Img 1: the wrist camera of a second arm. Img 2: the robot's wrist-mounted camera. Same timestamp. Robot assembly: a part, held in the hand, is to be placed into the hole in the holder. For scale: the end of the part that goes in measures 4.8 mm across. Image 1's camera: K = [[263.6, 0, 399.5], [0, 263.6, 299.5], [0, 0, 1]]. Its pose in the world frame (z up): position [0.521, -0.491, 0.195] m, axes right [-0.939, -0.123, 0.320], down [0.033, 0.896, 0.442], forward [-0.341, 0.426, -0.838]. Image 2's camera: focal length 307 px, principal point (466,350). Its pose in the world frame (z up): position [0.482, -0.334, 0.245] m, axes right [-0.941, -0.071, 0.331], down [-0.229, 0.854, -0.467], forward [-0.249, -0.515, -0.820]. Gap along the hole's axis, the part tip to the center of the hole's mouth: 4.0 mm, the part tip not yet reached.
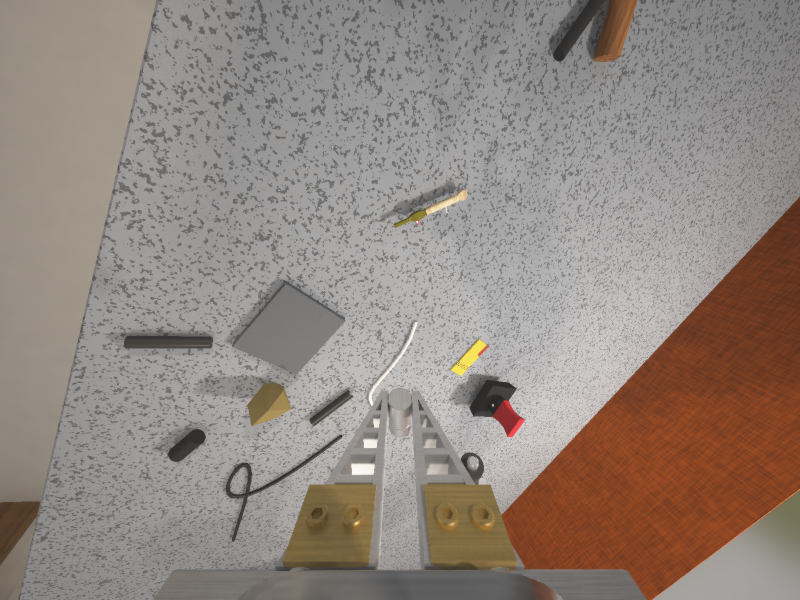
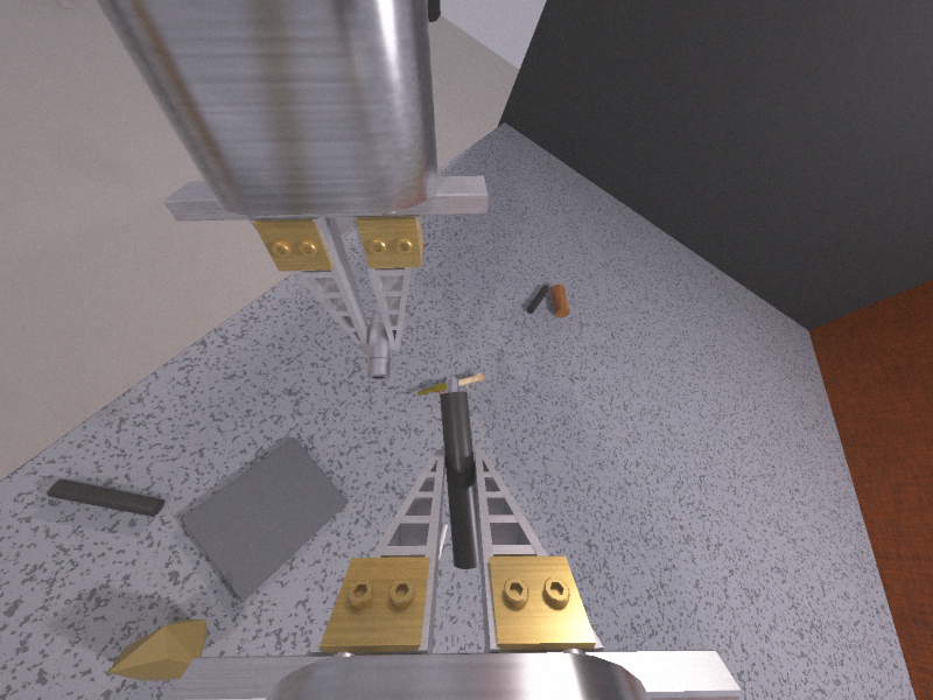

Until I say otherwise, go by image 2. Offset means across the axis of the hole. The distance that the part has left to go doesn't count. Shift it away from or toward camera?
Away
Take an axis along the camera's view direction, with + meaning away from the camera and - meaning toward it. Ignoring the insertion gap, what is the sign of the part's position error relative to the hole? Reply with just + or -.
-
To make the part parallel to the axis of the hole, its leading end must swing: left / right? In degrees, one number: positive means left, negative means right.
-4
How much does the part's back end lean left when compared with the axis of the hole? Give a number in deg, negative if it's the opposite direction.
-4
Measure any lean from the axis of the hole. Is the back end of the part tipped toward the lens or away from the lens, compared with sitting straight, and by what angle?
Away from the lens, 4°
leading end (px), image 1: (473,461)
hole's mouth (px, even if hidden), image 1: (399,426)
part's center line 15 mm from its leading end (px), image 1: (469,470)
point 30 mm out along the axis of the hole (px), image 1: (399,453)
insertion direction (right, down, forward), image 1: [0.00, -0.77, -0.63]
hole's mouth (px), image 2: (378,377)
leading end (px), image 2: (452,377)
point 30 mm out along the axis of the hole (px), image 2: (375,451)
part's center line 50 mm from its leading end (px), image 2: (465,519)
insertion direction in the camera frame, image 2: [-0.05, -0.95, 0.29]
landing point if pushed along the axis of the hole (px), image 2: (451,367)
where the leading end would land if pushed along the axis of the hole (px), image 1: (475,457)
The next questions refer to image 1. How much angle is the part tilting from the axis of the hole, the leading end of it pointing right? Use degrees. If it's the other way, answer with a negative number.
-2
